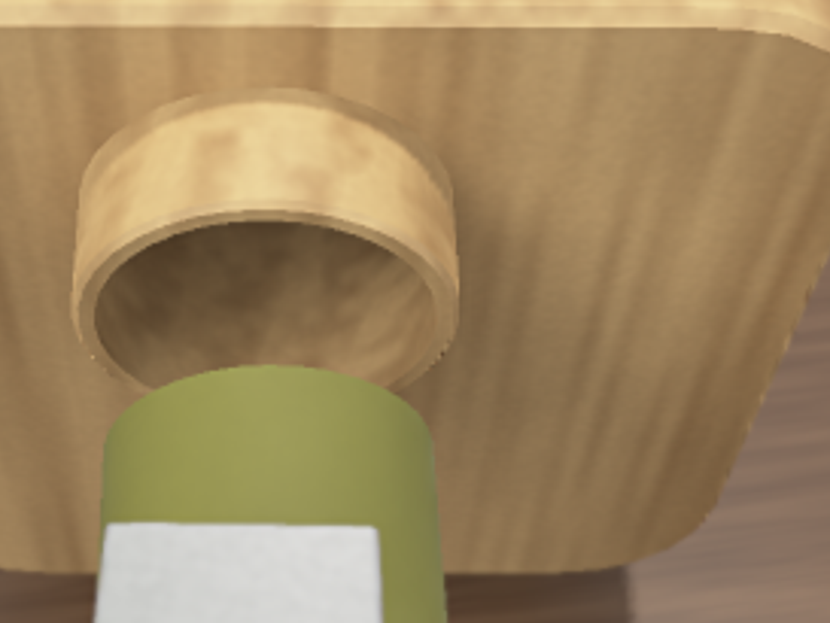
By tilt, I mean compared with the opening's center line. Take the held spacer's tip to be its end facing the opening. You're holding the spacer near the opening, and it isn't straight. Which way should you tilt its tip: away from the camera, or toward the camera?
toward
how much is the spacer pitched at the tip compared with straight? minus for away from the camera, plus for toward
-2°
